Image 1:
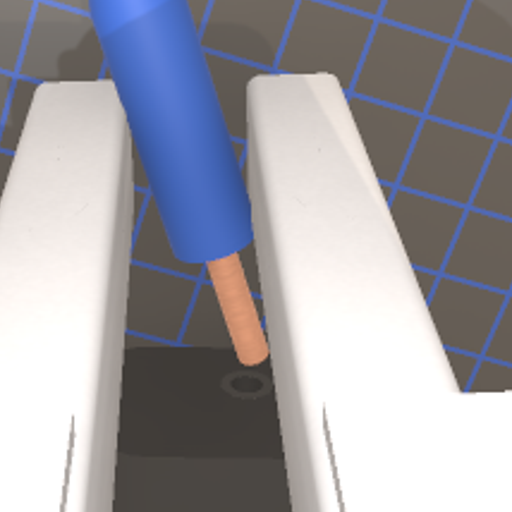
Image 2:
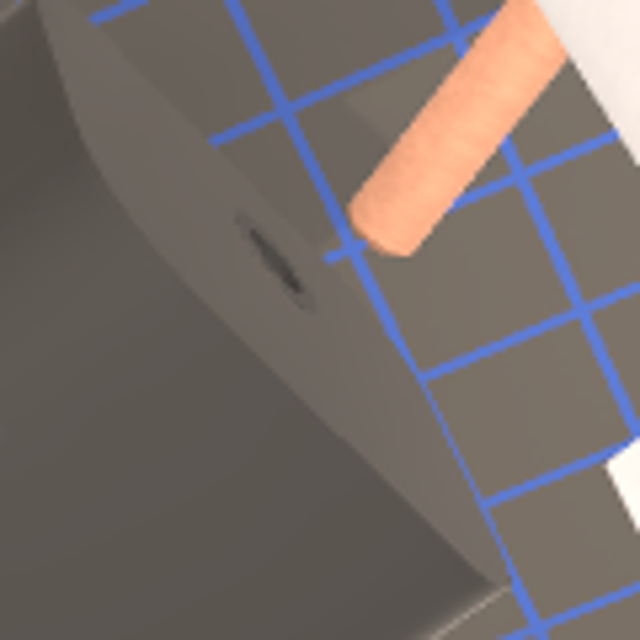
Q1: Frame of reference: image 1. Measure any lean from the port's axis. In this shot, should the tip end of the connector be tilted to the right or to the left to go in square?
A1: It should be tilted to the left.
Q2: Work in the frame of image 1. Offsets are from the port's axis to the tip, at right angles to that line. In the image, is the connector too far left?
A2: No
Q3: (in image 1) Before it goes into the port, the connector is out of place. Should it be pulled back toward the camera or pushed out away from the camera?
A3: Pushed out
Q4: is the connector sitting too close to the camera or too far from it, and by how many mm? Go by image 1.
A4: too close to the camera, 2 mm
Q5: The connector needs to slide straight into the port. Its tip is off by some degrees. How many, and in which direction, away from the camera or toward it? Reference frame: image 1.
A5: 5 degrees, away from the camera.
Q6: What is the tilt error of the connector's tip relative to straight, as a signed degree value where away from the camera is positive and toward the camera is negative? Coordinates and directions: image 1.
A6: +5°
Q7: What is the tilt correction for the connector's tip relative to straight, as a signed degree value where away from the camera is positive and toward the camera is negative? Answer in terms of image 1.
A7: -5°
